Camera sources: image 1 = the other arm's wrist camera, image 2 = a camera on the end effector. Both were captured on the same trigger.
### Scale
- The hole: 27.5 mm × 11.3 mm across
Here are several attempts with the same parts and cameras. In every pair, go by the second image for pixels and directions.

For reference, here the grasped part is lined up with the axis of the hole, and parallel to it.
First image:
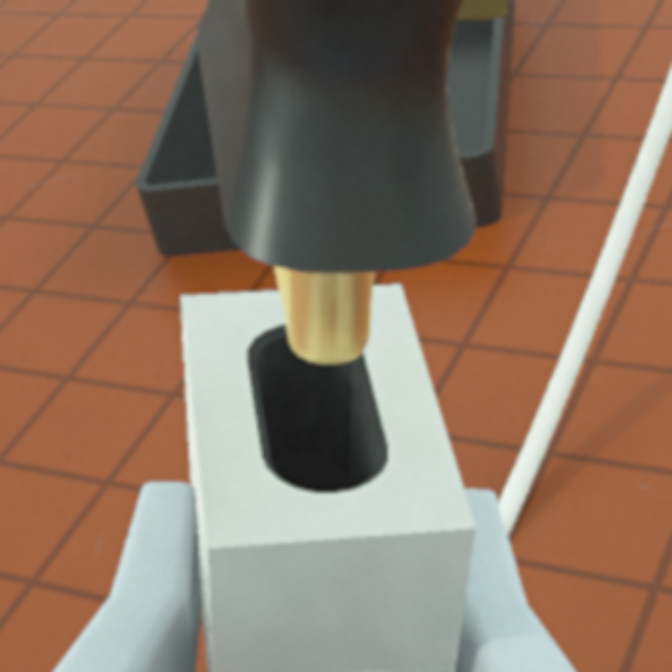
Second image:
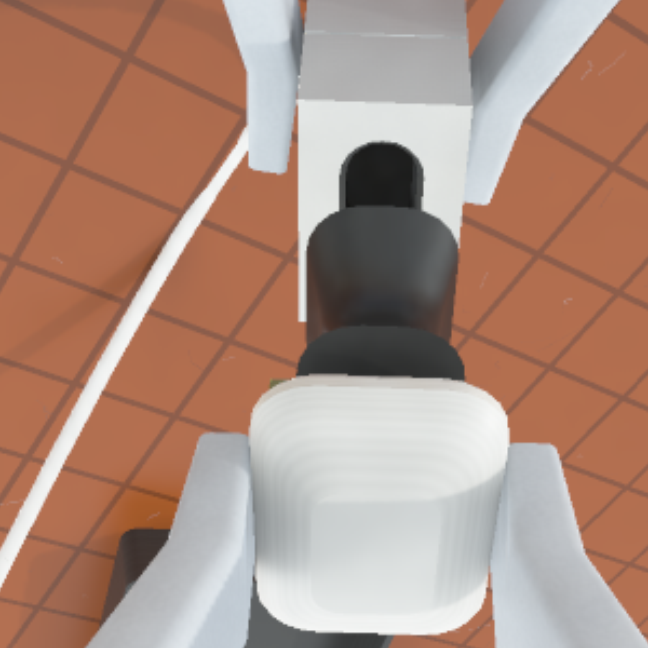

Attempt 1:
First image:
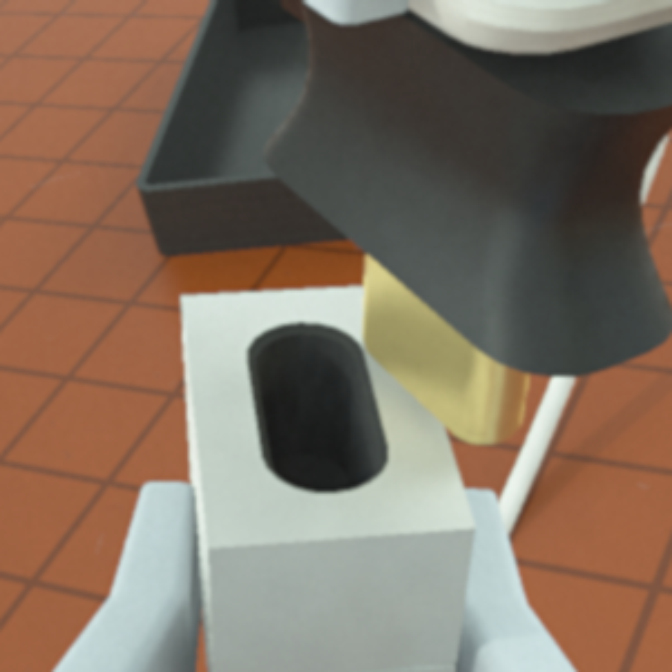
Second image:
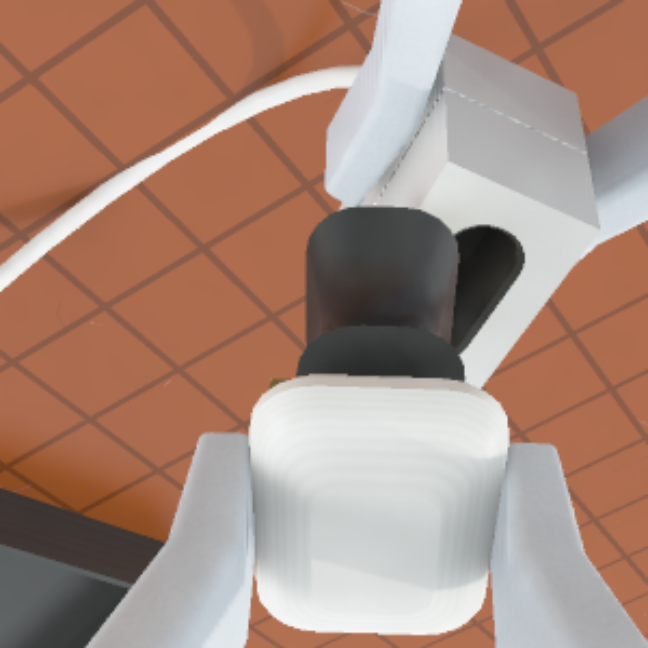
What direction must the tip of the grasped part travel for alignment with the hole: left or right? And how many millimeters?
right, 11.9 mm
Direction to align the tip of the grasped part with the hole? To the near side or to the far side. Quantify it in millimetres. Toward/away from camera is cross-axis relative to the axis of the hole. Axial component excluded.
far side, 6.3 mm
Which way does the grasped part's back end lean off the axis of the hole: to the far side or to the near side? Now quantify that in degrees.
0 degrees
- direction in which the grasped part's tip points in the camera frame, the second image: [0.02, -0.74, 0.68]

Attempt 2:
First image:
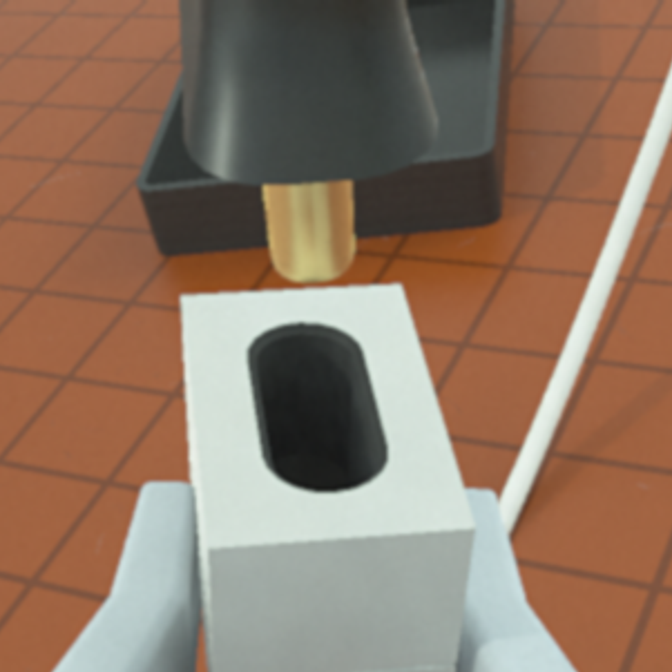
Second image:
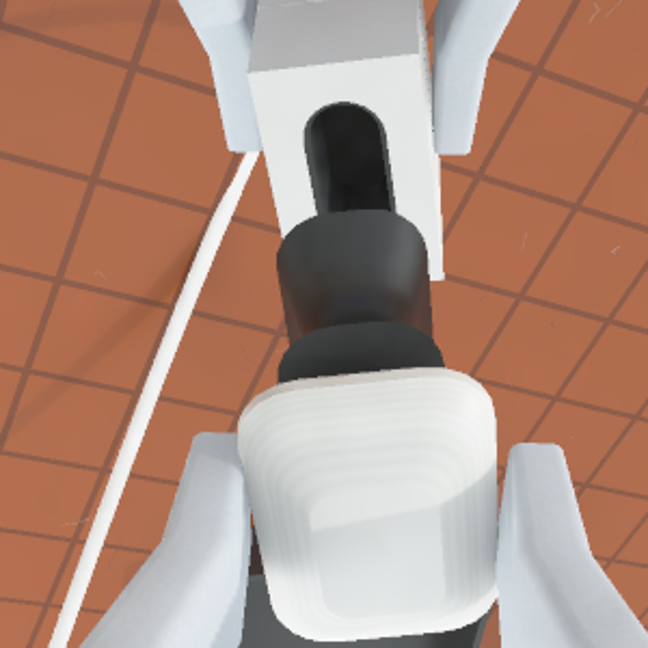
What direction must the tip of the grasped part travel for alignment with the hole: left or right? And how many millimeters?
left, 1.5 mm
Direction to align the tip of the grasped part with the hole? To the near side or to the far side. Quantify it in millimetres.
near side, 5.1 mm
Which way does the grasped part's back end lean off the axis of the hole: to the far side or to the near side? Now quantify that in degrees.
near side, 2 degrees
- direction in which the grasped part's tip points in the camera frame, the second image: [-0.05, -0.71, 0.71]

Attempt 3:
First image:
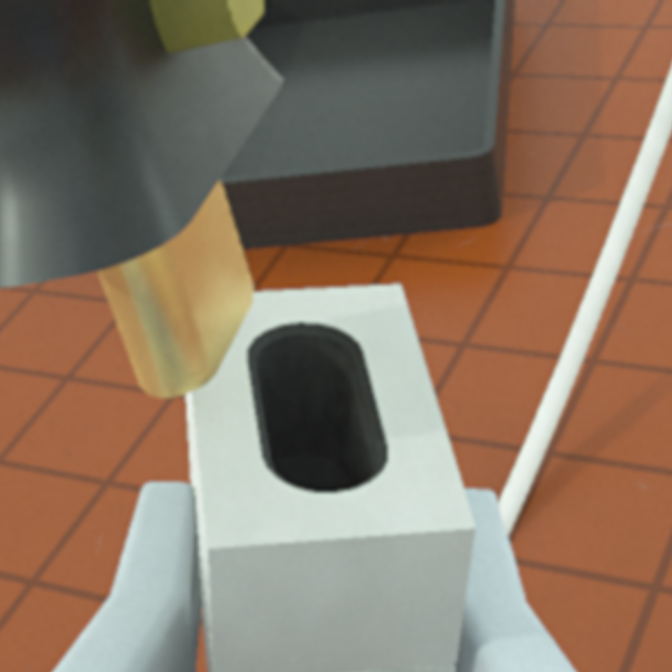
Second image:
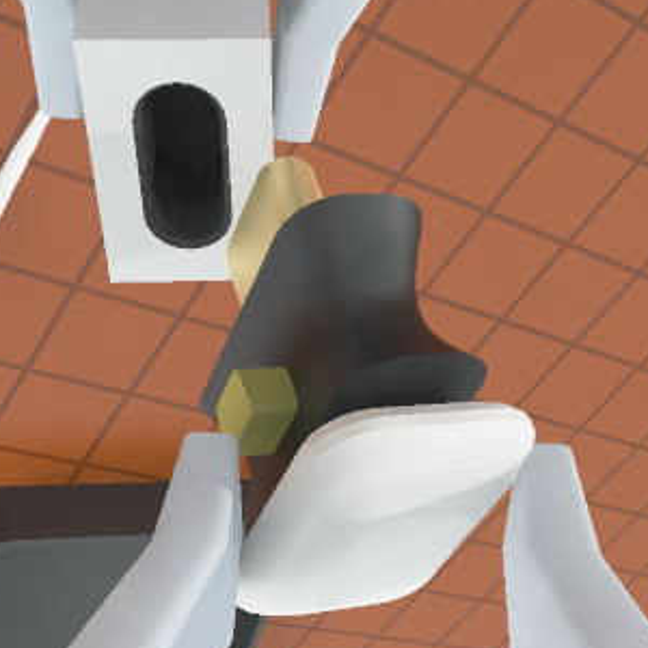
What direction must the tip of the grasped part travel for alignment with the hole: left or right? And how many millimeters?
left, 11.8 mm
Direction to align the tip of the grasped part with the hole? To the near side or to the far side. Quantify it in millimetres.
near side, 1.6 mm
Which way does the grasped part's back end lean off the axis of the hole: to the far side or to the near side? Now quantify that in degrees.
far side, 12 degrees
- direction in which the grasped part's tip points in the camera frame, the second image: [-0.30, -0.86, 0.41]
